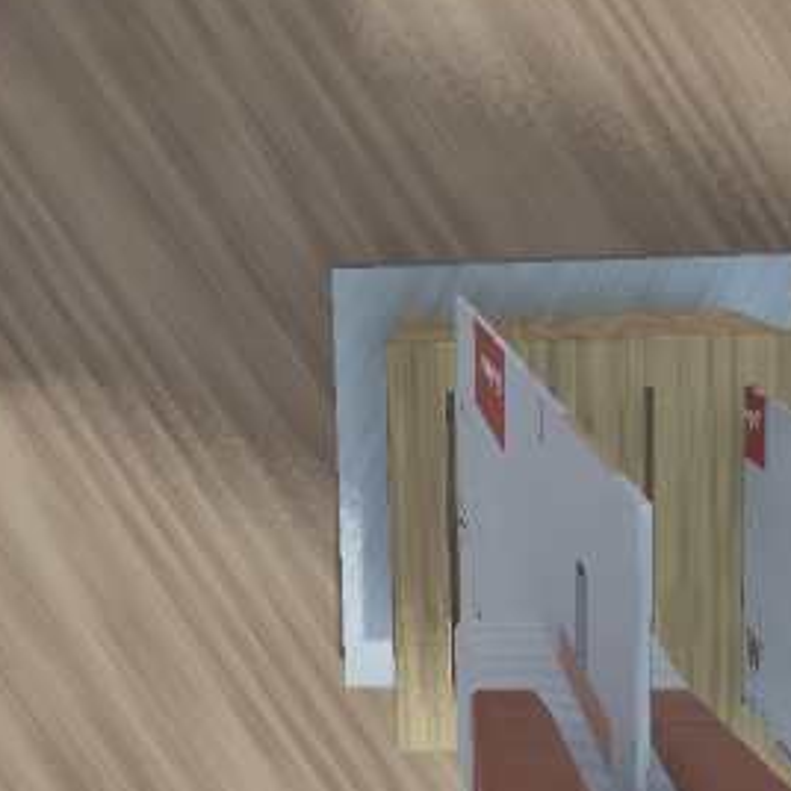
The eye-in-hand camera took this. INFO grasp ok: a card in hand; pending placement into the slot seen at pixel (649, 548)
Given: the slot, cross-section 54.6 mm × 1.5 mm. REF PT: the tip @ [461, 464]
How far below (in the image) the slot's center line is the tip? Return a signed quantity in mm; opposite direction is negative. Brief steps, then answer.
Tip at [461, 464], slot at [649, 548]
Gap along the axis ≈ 9.8 mm
Pushed straight in, it lands at [453, 445]
Its miss has a component of 99.4 px up in the image
Scale that way ≈ 5.78 px/mm
Offset = 99.4 / 5.78 = 17.2 mm
Final answer: -17.2
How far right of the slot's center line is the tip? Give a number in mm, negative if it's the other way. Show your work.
Tip at [461, 464], slot at [649, 548]
Gap along the axis ≈ 9.8 mm
Pushed straight in, it lands at [453, 445]
Its miss has a component of 199.5 px left
Scale that way ≈ 6.03 px/mm
Offset = 199.5 / 6.03 = 33.1 mm
Final answer: -33.1
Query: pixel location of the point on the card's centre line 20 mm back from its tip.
[481, 514]
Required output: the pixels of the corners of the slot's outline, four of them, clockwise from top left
[645, 393], [654, 393], [654, 697], [645, 697]
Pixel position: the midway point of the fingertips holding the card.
[550, 688]
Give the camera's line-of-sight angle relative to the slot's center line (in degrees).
29
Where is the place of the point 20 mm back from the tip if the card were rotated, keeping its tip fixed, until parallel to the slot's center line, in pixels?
[481, 514]
